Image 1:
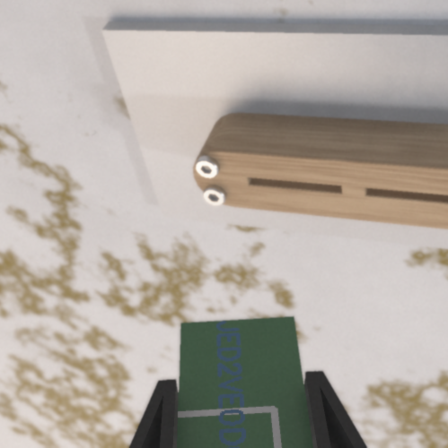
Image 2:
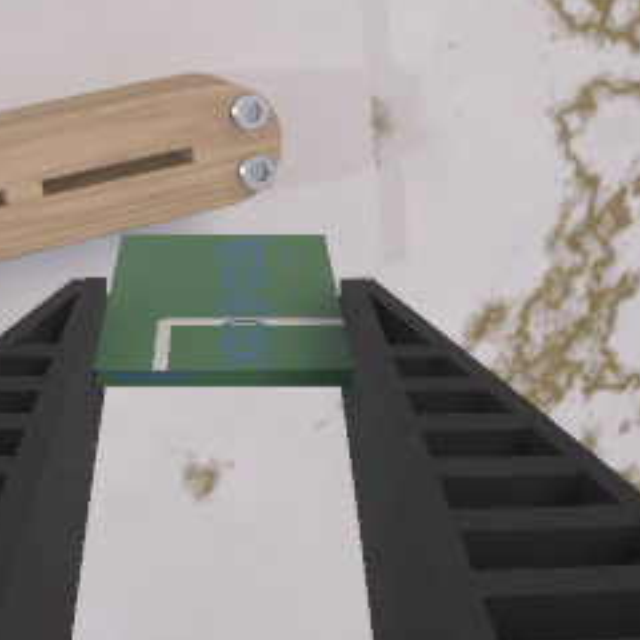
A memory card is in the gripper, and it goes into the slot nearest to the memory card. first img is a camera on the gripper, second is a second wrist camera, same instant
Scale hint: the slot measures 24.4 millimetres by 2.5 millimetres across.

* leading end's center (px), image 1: [237, 321]
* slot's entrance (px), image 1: [293, 185]
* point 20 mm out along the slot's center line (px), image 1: [272, 243]
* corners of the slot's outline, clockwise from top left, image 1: [247, 177], [341, 186], [342, 193], [248, 185]
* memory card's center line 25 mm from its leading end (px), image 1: [243, 425]
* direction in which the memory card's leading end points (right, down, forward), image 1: [-0.04, -0.60, 0.80]
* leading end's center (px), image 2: [223, 242]
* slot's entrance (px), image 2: [119, 171]
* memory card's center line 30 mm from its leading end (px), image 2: [223, 367]
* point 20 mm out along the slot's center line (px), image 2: [157, 200]
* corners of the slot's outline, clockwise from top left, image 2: [41, 181], [192, 147], [194, 163], [44, 197]
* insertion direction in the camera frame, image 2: [-0.34, -0.35, 0.87]
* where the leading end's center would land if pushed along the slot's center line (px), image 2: [126, 170]
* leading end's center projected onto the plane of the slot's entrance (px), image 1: [289, 185]
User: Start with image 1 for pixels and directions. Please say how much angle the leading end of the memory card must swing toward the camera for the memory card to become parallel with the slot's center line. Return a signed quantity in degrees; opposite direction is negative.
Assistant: 12
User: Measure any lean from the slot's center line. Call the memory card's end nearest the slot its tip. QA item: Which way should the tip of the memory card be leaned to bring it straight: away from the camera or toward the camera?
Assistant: The tip should be leaned 12° toward the camera.
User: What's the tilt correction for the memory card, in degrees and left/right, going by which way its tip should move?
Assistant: 18° right
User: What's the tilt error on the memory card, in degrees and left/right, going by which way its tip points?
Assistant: 18° left
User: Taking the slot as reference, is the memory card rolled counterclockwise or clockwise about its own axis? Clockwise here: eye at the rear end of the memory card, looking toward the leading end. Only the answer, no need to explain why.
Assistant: clockwise
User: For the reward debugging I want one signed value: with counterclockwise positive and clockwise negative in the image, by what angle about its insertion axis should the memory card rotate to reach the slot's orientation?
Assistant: 7°
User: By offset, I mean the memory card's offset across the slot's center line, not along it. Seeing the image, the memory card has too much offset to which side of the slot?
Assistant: The left
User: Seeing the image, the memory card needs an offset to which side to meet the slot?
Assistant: The right
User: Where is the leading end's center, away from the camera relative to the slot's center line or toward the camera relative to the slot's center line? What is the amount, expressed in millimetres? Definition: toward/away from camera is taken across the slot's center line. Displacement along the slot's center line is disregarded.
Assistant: away, 0.4 mm
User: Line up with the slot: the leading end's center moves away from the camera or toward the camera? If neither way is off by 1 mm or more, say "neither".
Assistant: neither
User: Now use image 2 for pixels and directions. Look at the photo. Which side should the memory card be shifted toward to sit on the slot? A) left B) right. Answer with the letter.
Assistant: A
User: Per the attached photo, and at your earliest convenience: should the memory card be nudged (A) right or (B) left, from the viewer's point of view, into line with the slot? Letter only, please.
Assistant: B
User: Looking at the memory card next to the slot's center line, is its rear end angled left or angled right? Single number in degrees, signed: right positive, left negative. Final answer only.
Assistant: -20
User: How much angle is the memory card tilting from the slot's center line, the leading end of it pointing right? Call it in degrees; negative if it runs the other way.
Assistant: 20
